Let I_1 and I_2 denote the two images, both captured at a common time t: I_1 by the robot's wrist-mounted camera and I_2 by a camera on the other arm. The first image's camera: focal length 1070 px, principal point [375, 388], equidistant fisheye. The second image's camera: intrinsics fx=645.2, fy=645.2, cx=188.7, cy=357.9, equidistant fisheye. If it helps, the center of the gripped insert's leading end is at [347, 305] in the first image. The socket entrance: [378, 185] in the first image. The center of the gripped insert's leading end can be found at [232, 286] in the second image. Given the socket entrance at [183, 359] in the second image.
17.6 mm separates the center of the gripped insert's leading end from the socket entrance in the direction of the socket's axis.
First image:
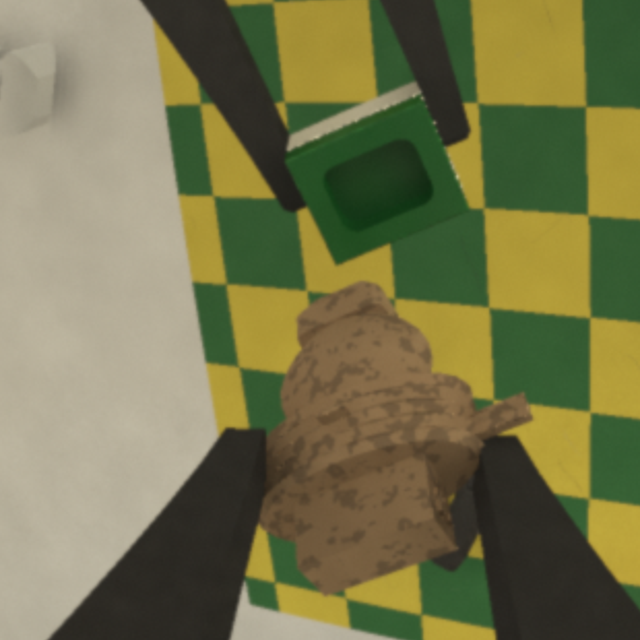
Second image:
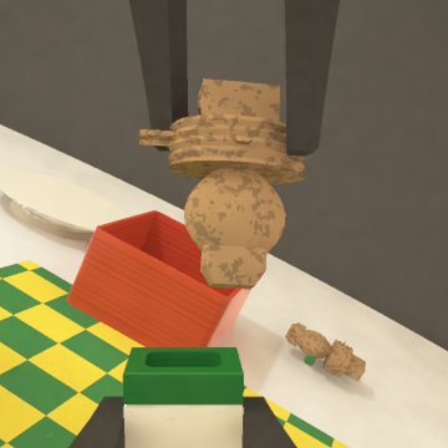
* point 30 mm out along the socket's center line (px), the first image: [382, 231]
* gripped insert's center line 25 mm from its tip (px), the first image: [357, 392]
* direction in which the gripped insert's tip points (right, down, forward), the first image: [-0.09, -0.69, 0.72]
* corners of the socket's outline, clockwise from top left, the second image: [147, 351], [220, 351], [222, 367], [144, 367]
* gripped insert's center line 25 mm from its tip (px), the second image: [235, 203]
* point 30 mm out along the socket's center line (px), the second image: [183, 250]
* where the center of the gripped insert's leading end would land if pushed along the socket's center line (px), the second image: [231, 344]
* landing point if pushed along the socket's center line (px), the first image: [347, 273]
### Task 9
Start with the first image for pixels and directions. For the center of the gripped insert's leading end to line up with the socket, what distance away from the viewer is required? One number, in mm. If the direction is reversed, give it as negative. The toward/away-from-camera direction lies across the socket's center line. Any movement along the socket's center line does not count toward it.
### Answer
-19.5
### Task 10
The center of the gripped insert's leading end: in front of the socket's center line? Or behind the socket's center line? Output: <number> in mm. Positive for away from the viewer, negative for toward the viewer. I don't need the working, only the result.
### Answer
+19.5
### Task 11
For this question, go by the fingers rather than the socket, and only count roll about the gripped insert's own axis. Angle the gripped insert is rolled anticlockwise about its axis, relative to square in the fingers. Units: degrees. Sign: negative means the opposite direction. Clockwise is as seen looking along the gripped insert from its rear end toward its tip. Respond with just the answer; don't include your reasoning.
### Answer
+26
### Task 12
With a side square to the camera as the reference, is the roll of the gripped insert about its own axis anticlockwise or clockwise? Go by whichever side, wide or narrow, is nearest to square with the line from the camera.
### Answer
anticlockwise
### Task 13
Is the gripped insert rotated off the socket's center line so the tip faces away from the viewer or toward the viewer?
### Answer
toward
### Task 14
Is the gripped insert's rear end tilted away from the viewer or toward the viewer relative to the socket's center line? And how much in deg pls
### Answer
17° away
